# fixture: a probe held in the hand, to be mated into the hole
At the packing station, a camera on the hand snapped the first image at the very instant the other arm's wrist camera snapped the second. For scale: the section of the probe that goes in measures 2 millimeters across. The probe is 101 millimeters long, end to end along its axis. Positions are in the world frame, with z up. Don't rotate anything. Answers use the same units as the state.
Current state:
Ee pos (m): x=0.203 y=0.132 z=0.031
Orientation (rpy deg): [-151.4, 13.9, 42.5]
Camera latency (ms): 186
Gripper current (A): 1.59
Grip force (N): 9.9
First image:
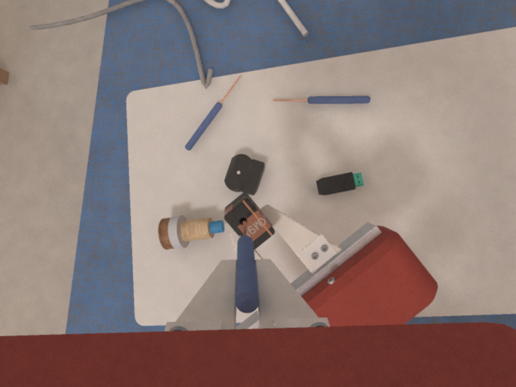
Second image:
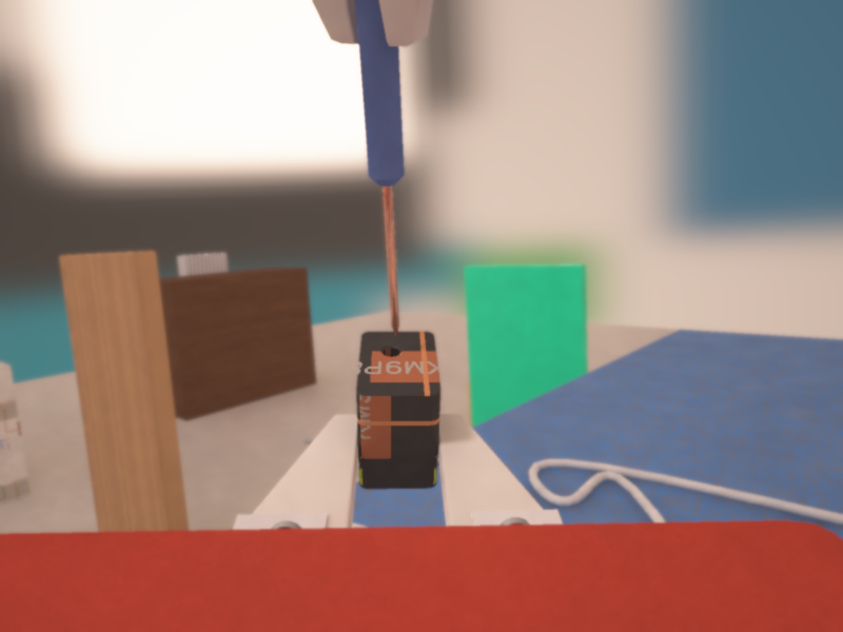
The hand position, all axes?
x=0.203 y=0.132 z=0.031
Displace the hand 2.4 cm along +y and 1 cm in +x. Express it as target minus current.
x=0.010 y=0.024 z=0.000
